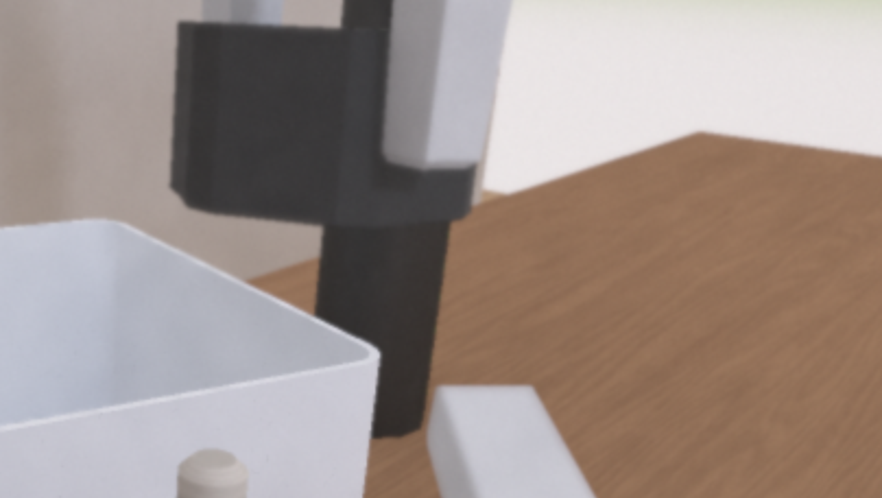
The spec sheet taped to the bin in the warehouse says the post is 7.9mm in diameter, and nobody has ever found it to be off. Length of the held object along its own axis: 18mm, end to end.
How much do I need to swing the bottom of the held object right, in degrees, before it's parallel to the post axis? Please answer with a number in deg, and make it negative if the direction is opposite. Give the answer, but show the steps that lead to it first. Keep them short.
Bottom at (314, 202)
10 mm back along its center line: (323, 104)
If it were straight, that would be at (324, 105)
The difference has a component of 0.5 px left
At about 9.91 px/mm, that's 0.5 / 9.91 = 0.1 mm
Its top leans asin(0.1 / 10) = 1° that way, so its bottom points right
Answer: -1
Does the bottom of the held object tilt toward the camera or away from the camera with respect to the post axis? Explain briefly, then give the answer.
If it were straight, the held object would be seen about 77° from end-on
It's seen about 82° from end-on
Its top leans 82 - 77 = 5° away from the camera, so its bottom points toward the camera
Answer: toward
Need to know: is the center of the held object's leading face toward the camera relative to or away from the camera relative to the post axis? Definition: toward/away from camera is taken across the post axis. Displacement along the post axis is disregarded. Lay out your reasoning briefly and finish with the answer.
Bottom at (314, 202), post at (213, 458)
Gap along the axis ≈ 28.3 mm
Pushed straight on, it lands at (291, 447)
Its miss has a component of 17.3 px away from the camera
Scale that way ≈ 3.78 px/mm
Offset = 17.3 / 3.78 = 4.6 mm
Answer: away
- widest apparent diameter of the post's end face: 45 px
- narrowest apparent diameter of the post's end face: 19 px
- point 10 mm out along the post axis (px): (219, 374)
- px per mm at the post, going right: 9.0
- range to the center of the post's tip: 13.0 cm
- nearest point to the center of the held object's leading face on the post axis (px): (230, 207)
